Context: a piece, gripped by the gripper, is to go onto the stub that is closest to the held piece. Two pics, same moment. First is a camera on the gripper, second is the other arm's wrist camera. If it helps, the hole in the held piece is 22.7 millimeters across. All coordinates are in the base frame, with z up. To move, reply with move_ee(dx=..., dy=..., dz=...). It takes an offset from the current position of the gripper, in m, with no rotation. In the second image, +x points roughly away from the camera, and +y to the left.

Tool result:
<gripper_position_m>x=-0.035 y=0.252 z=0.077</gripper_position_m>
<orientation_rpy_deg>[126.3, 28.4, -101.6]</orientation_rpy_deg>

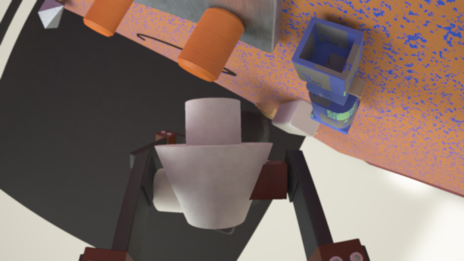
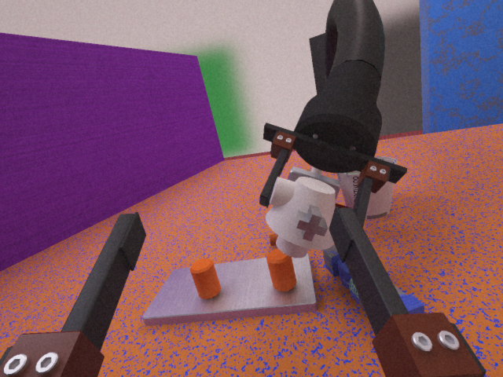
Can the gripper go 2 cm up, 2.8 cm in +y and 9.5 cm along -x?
move_ee(dx=-0.095, dy=0.028, dz=0.020)
